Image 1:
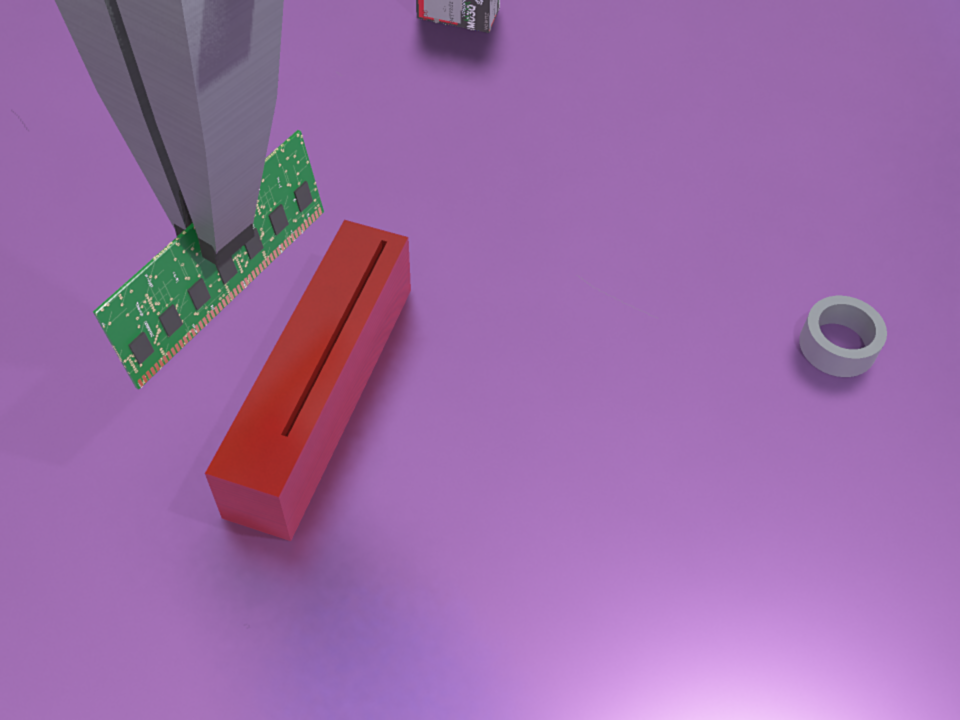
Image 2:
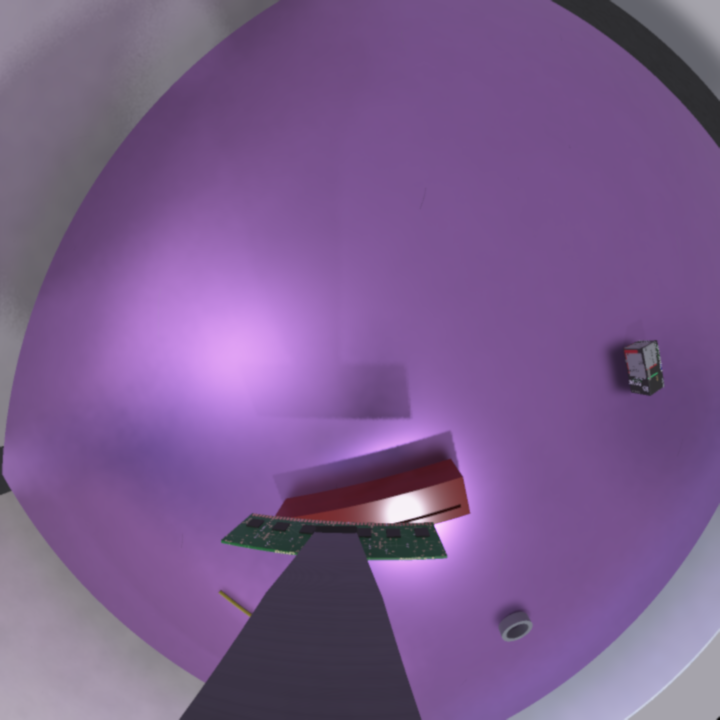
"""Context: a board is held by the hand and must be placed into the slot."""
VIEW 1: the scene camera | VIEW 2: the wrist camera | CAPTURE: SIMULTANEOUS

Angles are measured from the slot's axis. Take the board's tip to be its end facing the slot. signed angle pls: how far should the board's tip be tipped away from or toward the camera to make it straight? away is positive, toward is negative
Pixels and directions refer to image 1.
+6°
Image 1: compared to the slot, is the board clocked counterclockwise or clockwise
clockwise
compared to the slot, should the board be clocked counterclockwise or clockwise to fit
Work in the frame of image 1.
counterclockwise
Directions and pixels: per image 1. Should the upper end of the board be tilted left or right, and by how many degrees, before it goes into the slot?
Right, 6 degrees
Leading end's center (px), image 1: (235, 295)
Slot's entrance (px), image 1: (337, 332)
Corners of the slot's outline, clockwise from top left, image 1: (380, 242), (386, 244), (289, 433), (282, 431)
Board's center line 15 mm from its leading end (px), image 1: (224, 266)
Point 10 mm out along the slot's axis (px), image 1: (335, 316)
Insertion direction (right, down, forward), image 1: [-0.02, 0.57, 0.82]
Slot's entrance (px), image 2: (386, 526)
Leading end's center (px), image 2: (339, 522)
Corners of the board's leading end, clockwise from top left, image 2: (256, 513), (428, 521), (428, 524), (256, 516)
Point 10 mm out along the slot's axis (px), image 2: (386, 534)
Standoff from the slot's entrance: 3.40 cm
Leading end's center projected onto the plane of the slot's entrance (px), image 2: (345, 496)
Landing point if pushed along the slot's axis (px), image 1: (249, 349)
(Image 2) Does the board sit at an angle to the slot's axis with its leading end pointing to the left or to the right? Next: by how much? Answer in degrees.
Right, 1 deg
